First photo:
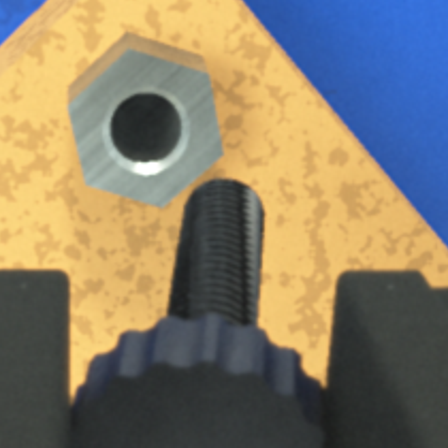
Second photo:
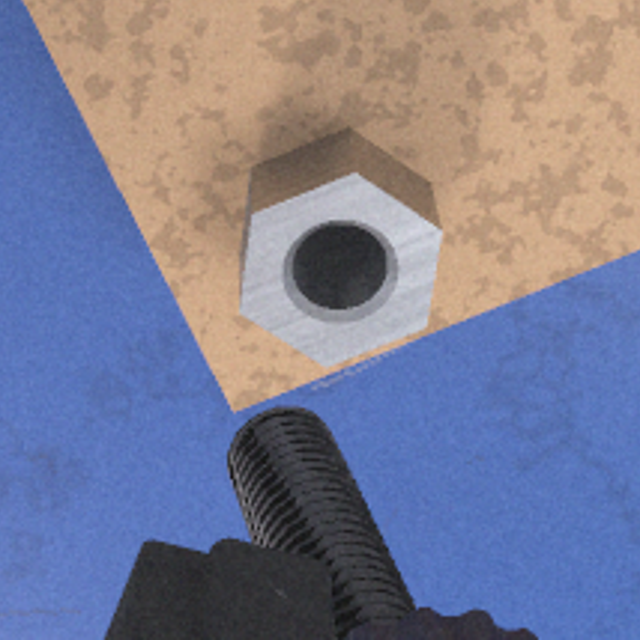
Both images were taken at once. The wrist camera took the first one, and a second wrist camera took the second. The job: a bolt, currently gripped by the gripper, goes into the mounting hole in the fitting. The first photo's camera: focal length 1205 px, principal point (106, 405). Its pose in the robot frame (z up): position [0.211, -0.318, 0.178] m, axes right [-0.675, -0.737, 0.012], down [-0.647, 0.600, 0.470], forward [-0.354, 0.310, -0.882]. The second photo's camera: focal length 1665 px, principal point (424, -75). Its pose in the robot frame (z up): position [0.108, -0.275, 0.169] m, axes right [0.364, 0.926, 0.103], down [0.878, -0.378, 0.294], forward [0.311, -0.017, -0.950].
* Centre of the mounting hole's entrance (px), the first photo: (146, 130)
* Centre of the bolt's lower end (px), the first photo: (224, 213)
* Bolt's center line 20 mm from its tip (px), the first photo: (211, 324)
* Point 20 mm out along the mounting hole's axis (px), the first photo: (154, 182)
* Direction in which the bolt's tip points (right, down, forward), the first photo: [0.13, -0.59, 0.80]
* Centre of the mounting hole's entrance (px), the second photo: (340, 272)
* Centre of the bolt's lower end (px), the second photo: (280, 453)
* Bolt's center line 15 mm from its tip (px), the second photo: (328, 571)
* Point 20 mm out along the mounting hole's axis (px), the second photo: (354, 398)
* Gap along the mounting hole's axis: 29.9 mm
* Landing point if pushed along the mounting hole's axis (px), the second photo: (273, 253)
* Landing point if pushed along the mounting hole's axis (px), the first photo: (199, 130)

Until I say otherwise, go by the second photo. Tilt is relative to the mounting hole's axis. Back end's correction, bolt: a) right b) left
b

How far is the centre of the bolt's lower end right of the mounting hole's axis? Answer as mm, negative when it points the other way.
-5.8

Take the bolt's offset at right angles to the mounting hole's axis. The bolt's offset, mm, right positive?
-5.8 mm

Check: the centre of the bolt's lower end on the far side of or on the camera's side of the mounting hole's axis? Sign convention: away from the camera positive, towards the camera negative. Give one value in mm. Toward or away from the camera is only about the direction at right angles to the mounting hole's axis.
-2.5

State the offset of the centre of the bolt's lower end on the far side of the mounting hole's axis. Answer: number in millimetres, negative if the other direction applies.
-2.5

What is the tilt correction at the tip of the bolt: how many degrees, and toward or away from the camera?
4.6° toward the camera

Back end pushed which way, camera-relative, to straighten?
Away from the camera.
